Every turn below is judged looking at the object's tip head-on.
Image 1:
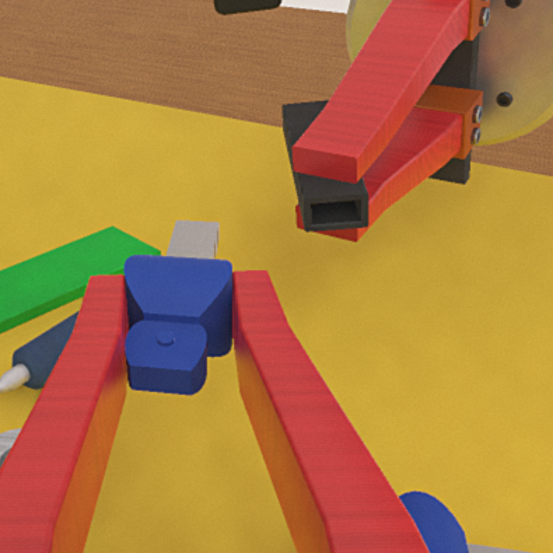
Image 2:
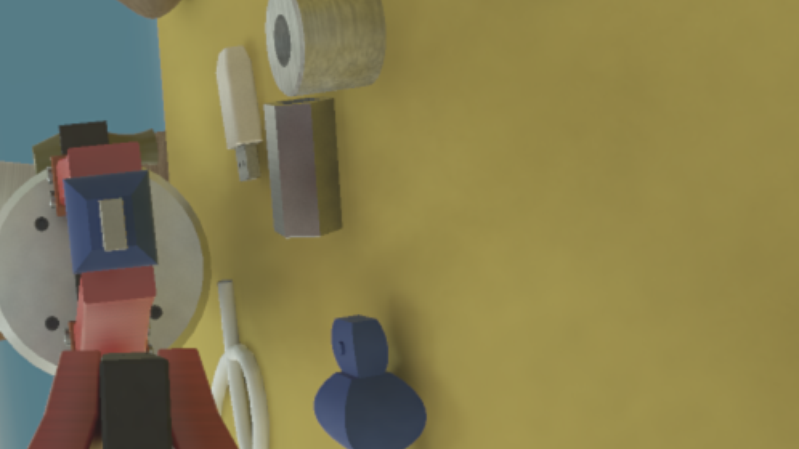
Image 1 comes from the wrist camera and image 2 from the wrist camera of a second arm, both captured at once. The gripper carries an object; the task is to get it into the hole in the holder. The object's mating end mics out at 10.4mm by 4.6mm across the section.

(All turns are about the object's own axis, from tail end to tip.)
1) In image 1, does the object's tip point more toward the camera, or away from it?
away
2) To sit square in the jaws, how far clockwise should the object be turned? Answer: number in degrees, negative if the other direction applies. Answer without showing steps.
-0.2
